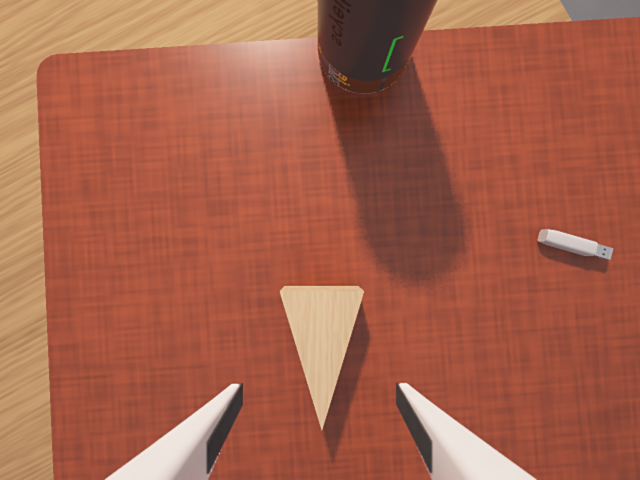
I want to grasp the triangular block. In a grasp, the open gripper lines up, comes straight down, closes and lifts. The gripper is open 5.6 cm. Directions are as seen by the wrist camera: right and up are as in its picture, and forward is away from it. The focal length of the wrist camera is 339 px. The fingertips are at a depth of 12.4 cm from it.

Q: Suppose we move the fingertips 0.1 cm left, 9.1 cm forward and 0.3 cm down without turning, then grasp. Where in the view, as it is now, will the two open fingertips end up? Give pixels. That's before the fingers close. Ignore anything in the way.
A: [273, 333] and [361, 333]

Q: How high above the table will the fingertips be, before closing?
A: 2.5 cm

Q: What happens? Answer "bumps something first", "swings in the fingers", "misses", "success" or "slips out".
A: success

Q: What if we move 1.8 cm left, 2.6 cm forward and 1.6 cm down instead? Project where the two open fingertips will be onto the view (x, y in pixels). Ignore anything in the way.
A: [214, 403] and [341, 402]

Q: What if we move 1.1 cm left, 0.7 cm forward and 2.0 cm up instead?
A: [218, 332] and [362, 332]
